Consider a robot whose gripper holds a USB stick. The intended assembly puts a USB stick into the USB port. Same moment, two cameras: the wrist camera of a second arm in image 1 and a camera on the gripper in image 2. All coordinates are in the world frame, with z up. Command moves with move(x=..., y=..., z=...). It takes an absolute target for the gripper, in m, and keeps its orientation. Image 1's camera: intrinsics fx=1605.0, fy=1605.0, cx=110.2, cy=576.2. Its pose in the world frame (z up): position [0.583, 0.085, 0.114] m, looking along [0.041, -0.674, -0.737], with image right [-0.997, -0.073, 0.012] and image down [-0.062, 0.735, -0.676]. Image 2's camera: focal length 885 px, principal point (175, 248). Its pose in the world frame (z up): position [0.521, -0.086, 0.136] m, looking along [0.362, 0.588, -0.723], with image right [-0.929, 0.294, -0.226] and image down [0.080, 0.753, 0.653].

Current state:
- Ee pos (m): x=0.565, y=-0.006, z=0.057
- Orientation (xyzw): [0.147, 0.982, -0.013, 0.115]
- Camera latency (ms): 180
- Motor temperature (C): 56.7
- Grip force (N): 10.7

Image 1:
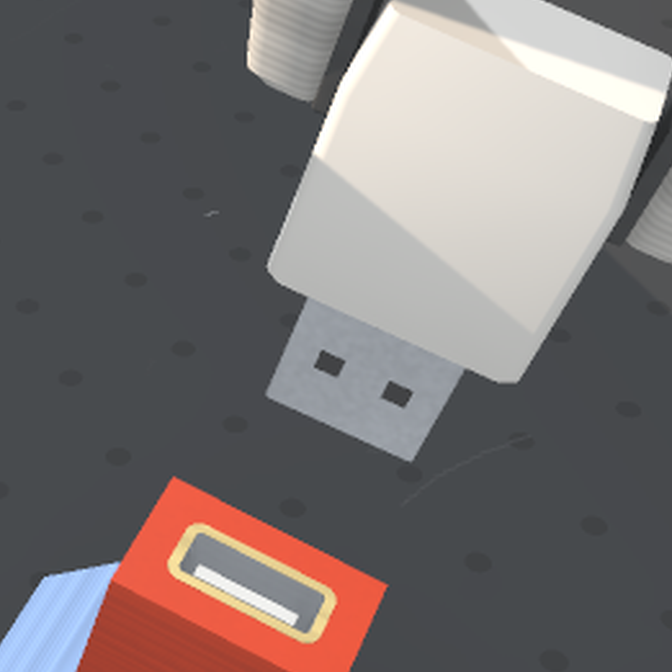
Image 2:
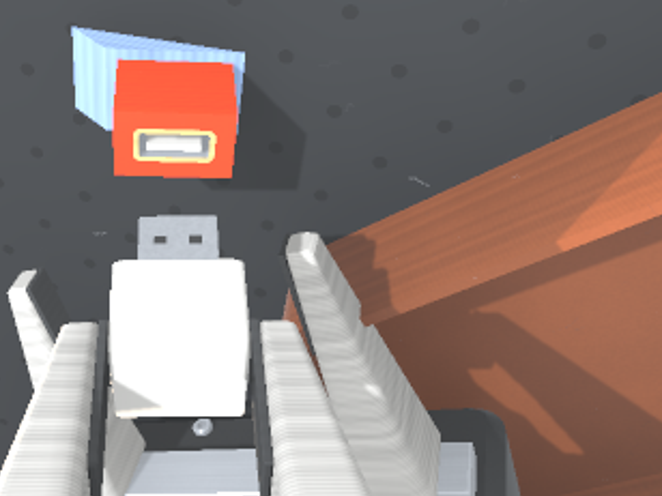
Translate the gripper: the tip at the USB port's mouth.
move(x=0.570, y=-0.007, z=0.036)

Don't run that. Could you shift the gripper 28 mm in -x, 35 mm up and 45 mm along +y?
move(x=0.537, y=0.039, z=0.092)
